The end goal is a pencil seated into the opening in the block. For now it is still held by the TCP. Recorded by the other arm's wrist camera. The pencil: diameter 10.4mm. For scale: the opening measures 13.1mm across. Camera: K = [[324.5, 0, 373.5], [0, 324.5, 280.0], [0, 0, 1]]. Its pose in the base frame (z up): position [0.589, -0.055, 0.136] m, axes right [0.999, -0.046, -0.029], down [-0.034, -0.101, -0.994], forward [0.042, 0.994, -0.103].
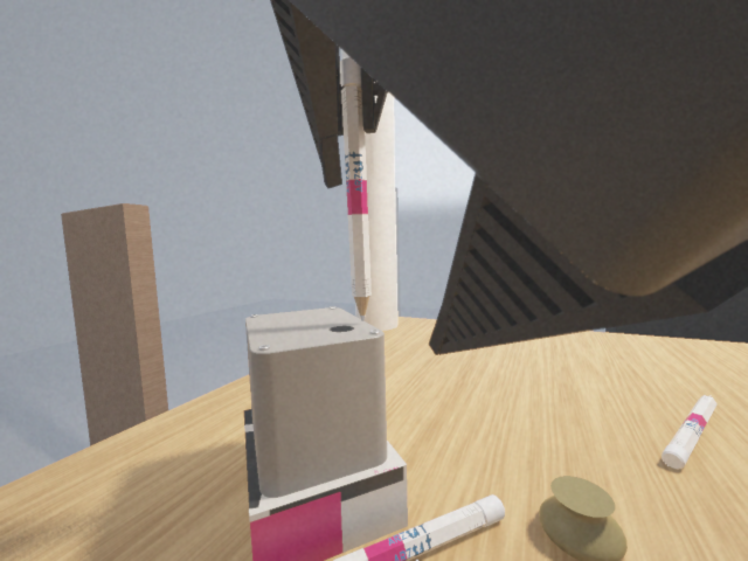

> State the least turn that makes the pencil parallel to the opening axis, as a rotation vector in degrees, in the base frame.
[-4, 1, 0]

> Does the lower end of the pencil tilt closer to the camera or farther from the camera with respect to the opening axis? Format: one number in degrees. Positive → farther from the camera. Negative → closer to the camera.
4

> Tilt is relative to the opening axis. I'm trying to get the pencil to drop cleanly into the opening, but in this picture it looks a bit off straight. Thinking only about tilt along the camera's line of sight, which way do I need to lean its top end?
Away from the camera

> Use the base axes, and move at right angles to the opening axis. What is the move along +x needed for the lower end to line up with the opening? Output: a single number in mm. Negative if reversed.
-10.9

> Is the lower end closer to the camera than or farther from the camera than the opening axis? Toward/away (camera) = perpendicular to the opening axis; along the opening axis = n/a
Farther

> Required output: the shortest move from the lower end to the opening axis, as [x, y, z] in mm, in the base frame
[-10.9, -9.5, 0.0]

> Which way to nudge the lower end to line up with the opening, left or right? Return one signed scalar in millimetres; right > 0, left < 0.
-11.2

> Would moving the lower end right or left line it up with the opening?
Left

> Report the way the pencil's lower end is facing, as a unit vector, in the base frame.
[0.01, 0.07, -1.00]

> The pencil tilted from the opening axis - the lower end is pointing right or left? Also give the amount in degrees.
1° right

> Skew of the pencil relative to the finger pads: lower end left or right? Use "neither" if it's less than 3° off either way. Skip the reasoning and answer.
neither

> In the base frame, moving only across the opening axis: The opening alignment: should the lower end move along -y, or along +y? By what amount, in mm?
Hard to tell from this view: somewhere between 14.0 mm -y and 4.0 mm -y. A closer look or another angle would help.
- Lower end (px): x=362, y=321
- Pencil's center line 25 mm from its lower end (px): x=360, y=275
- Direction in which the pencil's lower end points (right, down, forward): [0.04, 0.98, 0.17]
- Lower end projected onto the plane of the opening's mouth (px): x=362, y=323
